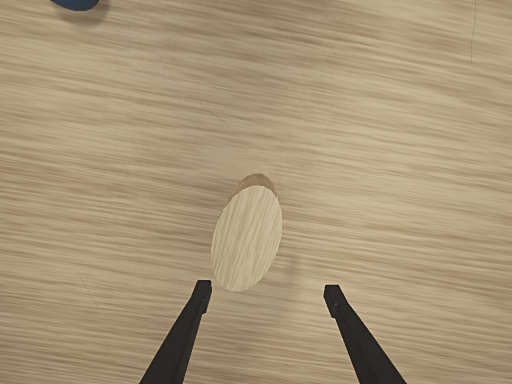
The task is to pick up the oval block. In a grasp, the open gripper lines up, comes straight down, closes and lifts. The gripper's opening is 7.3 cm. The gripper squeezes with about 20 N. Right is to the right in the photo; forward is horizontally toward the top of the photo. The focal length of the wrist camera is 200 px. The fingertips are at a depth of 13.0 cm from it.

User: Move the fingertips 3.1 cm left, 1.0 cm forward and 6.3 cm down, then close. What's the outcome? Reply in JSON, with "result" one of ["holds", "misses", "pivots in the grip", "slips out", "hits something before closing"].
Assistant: {"result": "hits something before closing"}
